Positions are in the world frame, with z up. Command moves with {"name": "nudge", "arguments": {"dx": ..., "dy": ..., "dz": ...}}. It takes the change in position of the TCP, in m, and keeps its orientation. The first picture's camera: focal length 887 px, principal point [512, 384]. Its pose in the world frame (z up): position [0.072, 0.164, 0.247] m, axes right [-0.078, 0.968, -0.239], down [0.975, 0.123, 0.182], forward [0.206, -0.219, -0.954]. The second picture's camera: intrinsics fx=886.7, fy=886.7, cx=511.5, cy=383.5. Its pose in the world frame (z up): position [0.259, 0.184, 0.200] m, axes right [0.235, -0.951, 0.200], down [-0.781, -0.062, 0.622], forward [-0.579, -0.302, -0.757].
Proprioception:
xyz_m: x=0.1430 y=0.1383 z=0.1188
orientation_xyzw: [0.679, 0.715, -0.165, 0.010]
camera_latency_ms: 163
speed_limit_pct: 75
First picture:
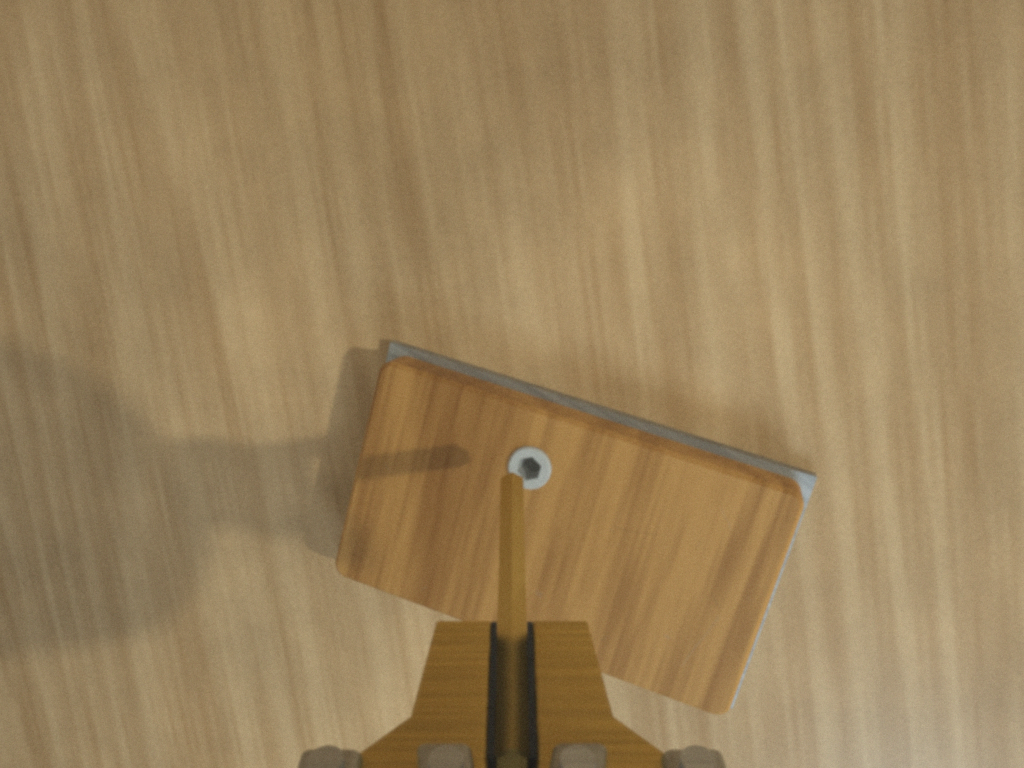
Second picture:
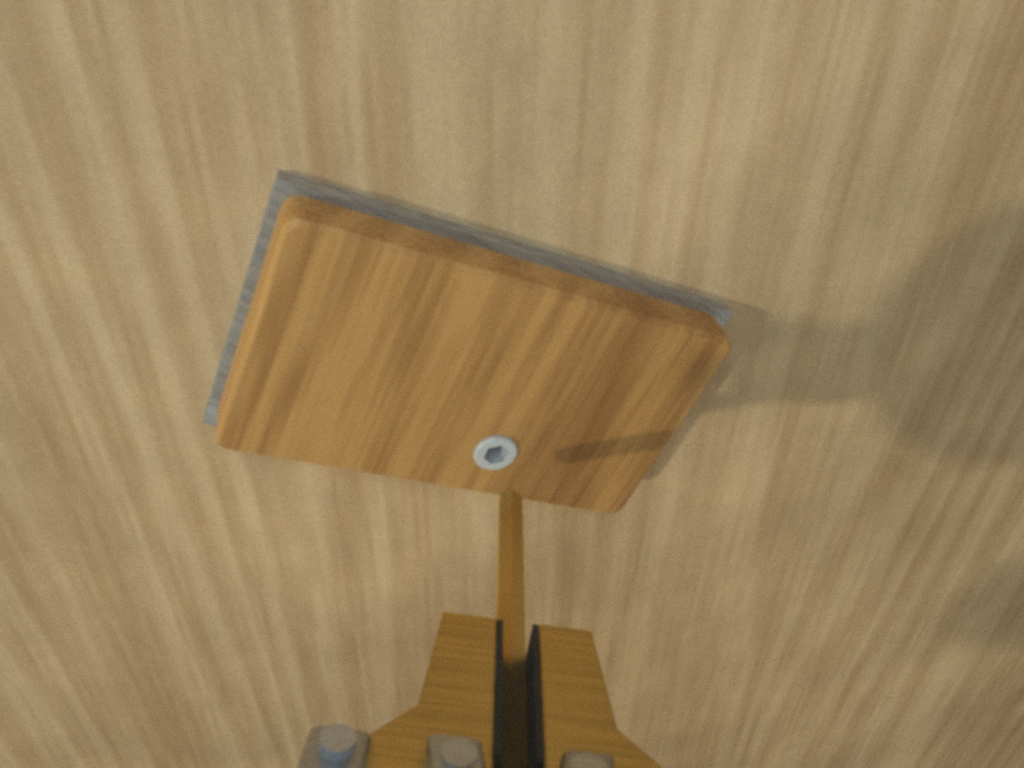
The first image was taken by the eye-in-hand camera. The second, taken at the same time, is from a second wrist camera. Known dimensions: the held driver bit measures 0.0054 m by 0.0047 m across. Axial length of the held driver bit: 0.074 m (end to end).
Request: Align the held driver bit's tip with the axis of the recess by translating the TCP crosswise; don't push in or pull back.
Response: {"name": "nudge", "arguments": {"dx": 0.0006, "dy": 0.0008, "dz": 0.0000}}
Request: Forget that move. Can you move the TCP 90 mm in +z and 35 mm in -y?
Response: {"name": "nudge", "arguments": {"dx": 0.0000, "dy": -0.0350, "dz": 0.0900}}
